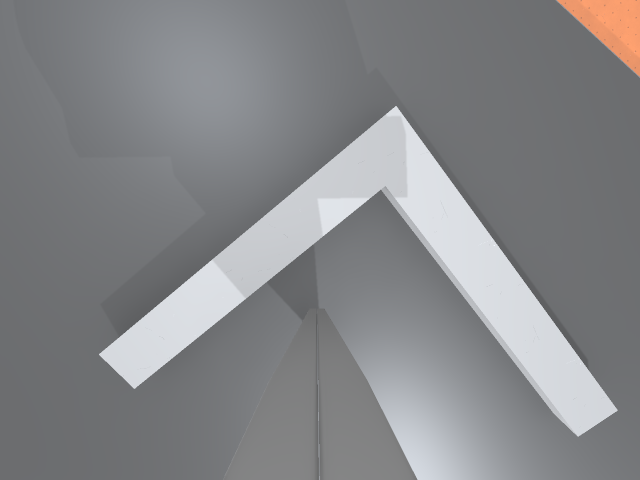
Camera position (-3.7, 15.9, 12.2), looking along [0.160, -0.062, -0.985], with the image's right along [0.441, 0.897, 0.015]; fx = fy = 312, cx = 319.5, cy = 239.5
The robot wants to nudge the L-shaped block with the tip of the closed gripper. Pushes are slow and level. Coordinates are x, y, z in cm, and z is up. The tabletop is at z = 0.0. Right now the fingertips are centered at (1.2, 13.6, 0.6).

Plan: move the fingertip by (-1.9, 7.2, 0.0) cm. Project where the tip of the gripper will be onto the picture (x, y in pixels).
(466, 199)

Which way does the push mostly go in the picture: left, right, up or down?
right

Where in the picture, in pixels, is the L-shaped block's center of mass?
(377, 276)

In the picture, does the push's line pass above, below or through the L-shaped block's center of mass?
Through it

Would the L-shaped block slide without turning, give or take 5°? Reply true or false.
true

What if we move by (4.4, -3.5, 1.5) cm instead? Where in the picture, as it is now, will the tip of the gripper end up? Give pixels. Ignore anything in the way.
(285, 476)

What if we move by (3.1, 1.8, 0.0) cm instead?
(390, 369)
